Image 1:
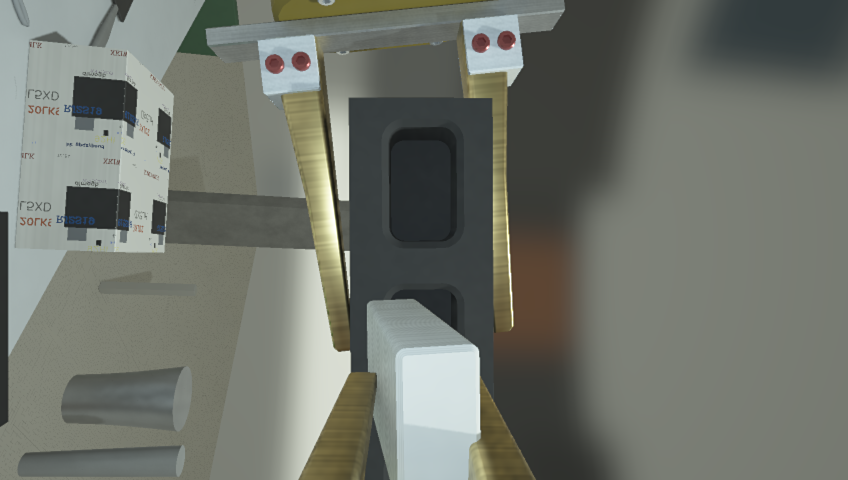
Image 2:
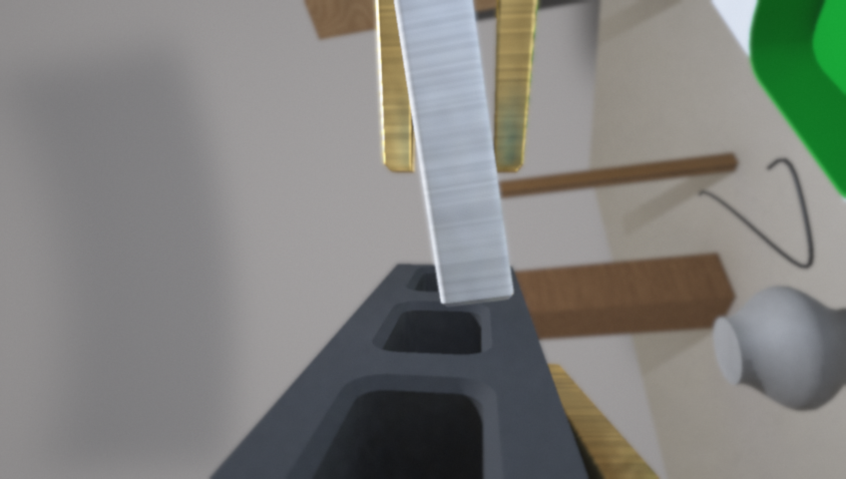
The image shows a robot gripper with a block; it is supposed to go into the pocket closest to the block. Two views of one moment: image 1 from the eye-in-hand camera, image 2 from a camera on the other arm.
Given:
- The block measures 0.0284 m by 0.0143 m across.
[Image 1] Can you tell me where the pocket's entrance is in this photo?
[423, 347]
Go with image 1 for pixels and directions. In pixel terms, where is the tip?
[392, 349]
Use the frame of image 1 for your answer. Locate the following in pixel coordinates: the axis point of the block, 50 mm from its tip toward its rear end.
[428, 412]
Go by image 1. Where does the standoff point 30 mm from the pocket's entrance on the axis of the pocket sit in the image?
[428, 375]
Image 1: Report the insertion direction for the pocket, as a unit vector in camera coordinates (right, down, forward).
[-0.03, -0.01, 1.00]
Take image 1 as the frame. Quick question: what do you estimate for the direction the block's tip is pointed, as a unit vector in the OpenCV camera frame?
[-0.19, -0.02, 0.98]
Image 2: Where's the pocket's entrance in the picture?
[436, 323]
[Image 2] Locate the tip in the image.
[477, 288]
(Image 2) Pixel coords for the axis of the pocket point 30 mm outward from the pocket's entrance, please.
[437, 191]
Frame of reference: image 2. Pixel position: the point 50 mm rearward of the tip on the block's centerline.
[443, 57]
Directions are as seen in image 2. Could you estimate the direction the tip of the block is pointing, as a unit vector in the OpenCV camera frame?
[0.15, 0.98, 0.11]
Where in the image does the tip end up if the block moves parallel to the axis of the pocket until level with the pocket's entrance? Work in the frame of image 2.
[476, 326]
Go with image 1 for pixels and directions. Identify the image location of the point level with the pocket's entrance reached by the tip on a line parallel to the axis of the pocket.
[393, 342]
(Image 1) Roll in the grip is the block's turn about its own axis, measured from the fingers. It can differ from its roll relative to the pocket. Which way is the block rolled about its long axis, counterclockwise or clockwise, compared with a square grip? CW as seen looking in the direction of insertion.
counterclockwise
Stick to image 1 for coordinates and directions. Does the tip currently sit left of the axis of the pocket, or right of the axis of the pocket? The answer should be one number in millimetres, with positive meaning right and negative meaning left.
-9
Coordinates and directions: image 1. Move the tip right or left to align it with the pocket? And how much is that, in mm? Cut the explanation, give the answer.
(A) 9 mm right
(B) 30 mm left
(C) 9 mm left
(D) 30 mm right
A
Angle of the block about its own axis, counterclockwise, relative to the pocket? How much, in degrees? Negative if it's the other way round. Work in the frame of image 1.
+1
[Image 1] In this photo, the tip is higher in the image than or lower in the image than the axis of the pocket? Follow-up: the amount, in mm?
higher, 2 mm
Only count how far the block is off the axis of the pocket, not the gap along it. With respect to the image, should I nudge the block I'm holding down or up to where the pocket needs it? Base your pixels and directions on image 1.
down
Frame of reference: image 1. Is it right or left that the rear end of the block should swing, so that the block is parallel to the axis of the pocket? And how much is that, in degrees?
left, 9°
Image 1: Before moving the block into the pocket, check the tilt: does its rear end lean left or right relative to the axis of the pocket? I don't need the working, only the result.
right
